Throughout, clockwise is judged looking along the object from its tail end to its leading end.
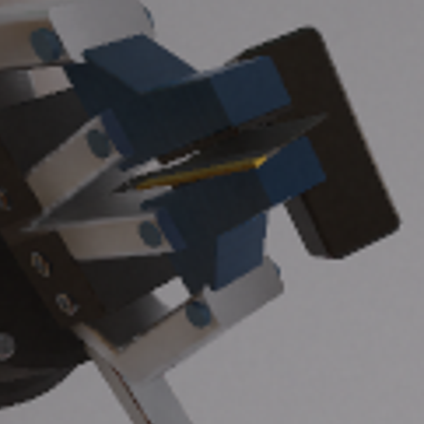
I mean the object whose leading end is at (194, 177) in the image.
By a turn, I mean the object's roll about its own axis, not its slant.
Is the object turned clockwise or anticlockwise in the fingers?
anticlockwise
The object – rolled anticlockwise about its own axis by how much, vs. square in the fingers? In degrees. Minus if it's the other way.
9
